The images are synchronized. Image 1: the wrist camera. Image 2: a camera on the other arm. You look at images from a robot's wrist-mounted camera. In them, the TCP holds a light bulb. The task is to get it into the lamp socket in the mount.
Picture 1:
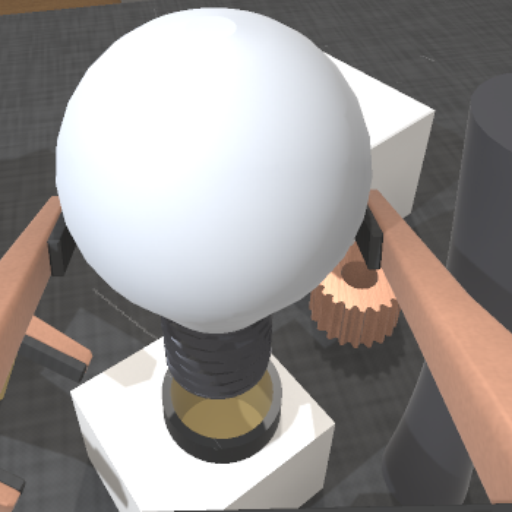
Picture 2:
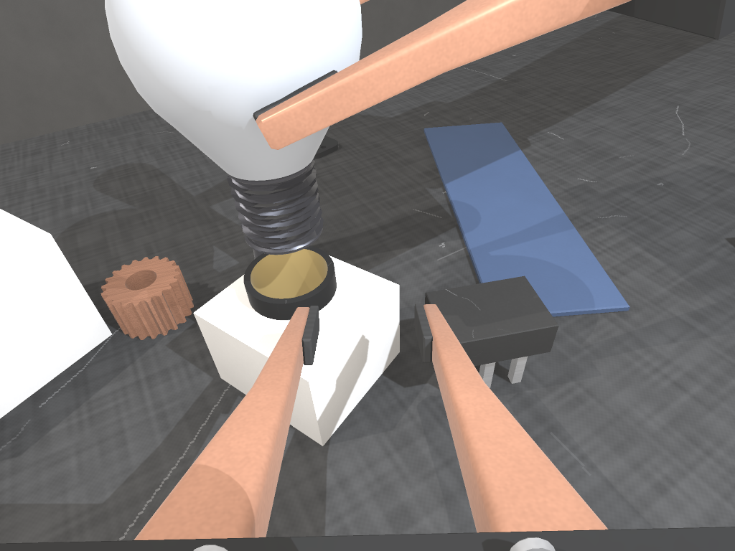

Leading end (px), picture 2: (284, 232)
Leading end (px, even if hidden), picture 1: (217, 353)
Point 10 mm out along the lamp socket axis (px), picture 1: (221, 366)
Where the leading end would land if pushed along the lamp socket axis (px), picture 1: (218, 392)
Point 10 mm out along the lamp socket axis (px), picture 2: (284, 249)
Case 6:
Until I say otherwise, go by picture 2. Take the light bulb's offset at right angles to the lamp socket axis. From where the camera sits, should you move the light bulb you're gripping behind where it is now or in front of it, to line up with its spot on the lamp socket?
Behind
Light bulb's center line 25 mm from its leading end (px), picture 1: (216, 286)
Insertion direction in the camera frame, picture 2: [0.05, 0.75, 0.66]
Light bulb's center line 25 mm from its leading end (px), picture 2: (269, 160)
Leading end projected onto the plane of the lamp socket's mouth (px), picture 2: (292, 272)
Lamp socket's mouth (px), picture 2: (289, 271)
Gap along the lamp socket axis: 17.2 mm
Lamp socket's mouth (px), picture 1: (221, 388)
